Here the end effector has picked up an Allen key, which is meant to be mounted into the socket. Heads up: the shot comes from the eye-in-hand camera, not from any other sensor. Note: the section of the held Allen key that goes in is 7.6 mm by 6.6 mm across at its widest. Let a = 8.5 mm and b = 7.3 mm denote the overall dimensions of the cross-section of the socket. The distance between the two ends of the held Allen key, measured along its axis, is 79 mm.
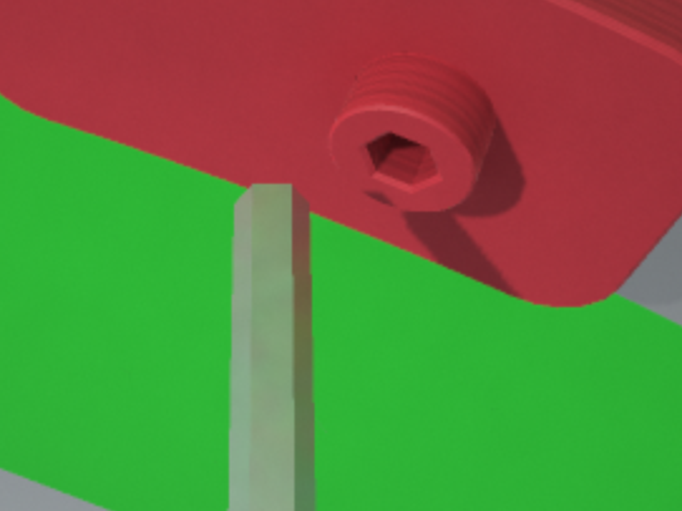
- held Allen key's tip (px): [271, 200]
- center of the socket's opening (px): [400, 163]
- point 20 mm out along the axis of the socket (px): [340, 304]
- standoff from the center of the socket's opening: 12.1 mm
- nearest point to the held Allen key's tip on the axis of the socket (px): [365, 244]
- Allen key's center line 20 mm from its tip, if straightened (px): [196, 358]
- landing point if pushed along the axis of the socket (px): [311, 120]
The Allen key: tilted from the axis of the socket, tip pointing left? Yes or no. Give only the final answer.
yes
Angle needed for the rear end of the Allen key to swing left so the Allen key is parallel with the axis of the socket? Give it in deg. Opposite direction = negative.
20
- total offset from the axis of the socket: 10.6 mm
